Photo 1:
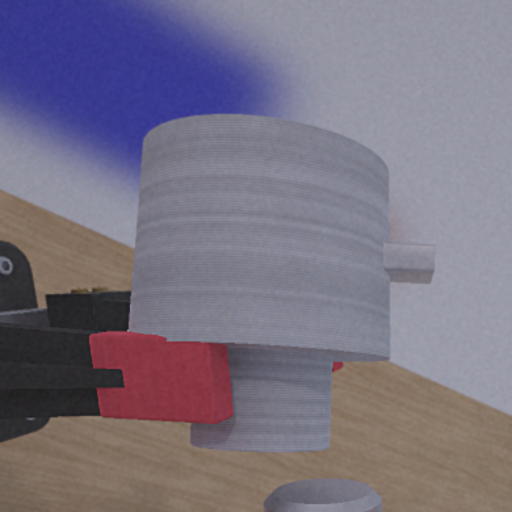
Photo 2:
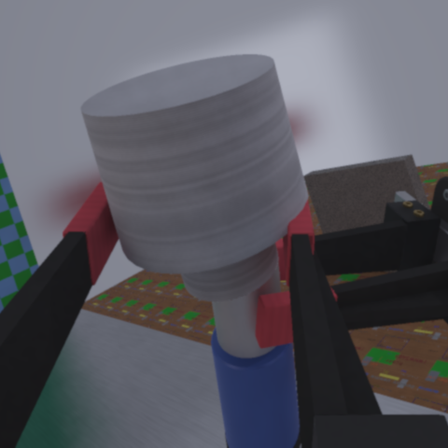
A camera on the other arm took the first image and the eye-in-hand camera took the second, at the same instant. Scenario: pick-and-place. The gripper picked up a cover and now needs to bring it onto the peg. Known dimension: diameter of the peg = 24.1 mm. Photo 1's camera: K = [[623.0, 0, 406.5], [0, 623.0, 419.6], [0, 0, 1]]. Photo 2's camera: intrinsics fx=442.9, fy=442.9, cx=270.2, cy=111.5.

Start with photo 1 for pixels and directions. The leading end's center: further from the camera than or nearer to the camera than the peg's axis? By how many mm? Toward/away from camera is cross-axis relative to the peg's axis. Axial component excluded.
8.3 mm further

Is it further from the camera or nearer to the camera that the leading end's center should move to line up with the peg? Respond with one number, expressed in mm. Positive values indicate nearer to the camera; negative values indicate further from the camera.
8.3

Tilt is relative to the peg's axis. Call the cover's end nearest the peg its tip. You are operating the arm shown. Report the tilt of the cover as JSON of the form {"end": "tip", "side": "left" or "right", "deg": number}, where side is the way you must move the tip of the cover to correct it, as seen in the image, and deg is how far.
{"end": "tip", "side": "right", "deg": 3}

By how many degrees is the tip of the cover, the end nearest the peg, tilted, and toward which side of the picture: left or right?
3° to the left

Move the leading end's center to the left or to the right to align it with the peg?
Right

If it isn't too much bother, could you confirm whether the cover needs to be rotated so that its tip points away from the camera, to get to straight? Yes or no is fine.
Yes

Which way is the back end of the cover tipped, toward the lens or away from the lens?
Away from the lens
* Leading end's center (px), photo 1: (261, 445)
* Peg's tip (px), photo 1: (323, 490)
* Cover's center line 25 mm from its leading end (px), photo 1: (265, 327)
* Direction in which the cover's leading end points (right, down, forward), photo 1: [-0.04, 1.00, 0.04]
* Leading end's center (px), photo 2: (231, 266)
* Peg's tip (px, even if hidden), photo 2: (242, 258)
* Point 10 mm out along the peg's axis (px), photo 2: (238, 232)
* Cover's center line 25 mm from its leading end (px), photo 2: (211, 193)
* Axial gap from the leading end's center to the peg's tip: 8.1 mm
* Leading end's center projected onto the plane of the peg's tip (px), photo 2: (234, 289)
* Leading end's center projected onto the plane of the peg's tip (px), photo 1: (262, 482)
